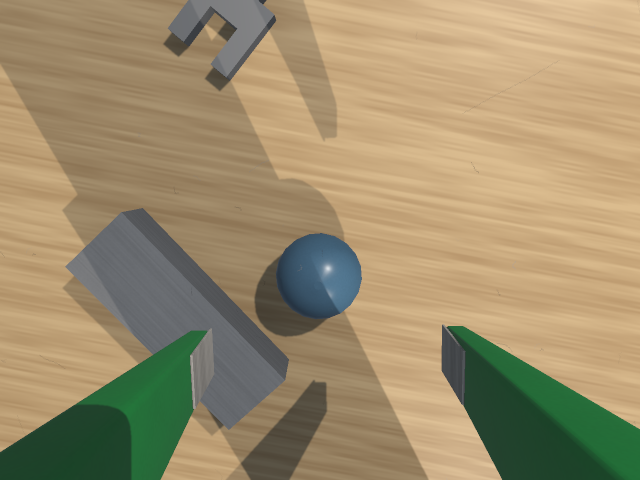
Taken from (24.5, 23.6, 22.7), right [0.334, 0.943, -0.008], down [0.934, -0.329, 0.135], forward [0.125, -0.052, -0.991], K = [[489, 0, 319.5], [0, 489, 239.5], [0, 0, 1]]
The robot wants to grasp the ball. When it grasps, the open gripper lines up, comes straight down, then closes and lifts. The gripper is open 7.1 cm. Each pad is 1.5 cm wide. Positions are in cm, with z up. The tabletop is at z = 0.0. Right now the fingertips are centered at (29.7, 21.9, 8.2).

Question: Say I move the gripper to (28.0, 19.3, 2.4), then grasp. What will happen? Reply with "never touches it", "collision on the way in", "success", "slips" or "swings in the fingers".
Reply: collision on the way in

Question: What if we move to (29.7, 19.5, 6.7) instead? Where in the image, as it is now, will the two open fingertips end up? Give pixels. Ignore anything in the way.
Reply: (156, 358) and (363, 355)

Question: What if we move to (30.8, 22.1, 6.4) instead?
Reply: (242, 360) and (445, 356)
